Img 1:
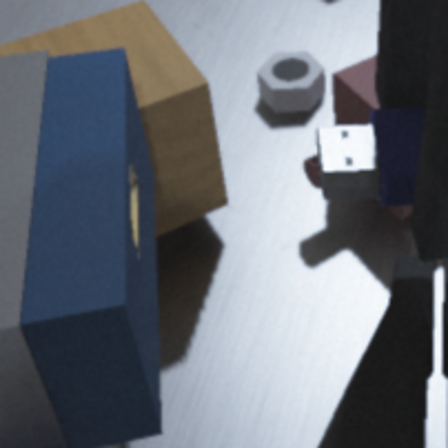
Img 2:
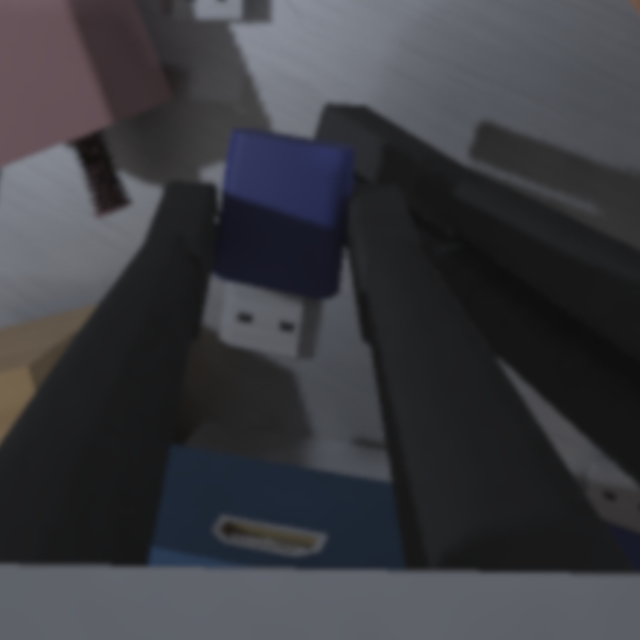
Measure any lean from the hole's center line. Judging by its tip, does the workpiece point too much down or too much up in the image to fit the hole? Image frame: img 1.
up
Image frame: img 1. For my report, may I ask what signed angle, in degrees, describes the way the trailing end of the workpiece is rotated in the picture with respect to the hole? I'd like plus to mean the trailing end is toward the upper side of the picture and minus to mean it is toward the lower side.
-7°
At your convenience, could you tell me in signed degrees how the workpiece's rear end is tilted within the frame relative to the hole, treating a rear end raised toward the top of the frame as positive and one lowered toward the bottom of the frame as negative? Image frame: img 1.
-7°
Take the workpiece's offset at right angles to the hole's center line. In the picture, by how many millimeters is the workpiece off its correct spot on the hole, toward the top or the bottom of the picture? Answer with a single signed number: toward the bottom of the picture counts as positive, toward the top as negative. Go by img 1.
-2.3 mm
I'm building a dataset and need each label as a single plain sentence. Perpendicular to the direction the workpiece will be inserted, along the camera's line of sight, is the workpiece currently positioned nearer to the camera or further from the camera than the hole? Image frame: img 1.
It is positioned nearer to the camera.
